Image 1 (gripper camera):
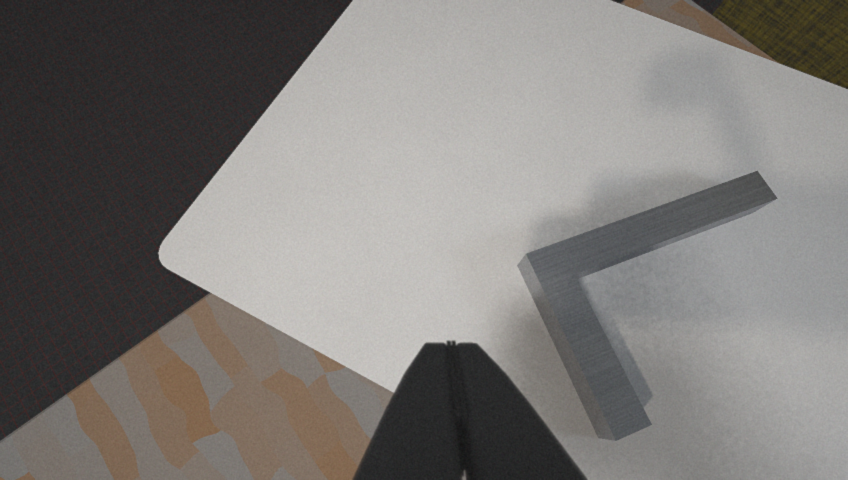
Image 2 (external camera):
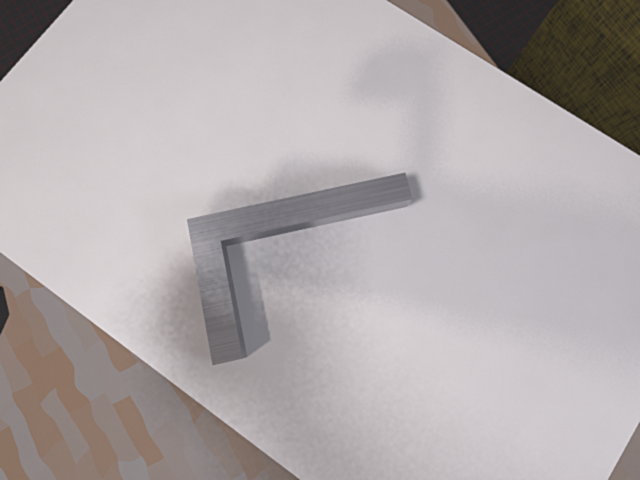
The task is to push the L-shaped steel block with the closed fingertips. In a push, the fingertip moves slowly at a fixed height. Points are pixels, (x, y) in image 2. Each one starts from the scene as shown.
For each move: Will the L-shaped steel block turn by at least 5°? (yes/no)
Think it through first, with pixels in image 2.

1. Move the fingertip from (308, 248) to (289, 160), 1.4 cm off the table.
Center of mass: (273, 242)
Looking along the push, its line passes 2.1 cm right of the center of mass.
Pushing on the right turns it counterclockwise.
Answer: yes

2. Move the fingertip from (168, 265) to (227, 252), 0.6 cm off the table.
Center of mass: (273, 242)
Looking along the push, its line passes 0.1 cm left of the center of mass.
That leaves almost no lever to turn it.
Answer: no

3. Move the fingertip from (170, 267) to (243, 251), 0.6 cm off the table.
Center of mass: (273, 242)
Looking along the push, its line passes 0.1 cm right of the center of mass.
That leaves almost no lever to turn it.
Answer: no

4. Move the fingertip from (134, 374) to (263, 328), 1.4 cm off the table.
Center of mass: (273, 242)
Looking along the push, its line passes 5.0 cm right of the center of mass.
Pushing on the right turns it counterclockwise.
Answer: yes

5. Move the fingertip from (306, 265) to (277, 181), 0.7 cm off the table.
Center of mass: (273, 242)
Looking along the push, its line passes 1.5 cm right of the center of mass.
Pushing on the right turns it counterclockwise.
Answer: yes

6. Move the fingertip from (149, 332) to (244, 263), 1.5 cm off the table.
Center of mass: (273, 242)
Looking along the push, its line passes 0.1 cm right of the center of mass.
That leaves almost no lever to turn it.
Answer: no

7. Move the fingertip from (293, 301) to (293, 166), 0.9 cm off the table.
Center of mass: (273, 242)
Looking along the push, its line passes 1.3 cm right of the center of mass.
Pushing on the right turns it counterclockwise.
Answer: yes
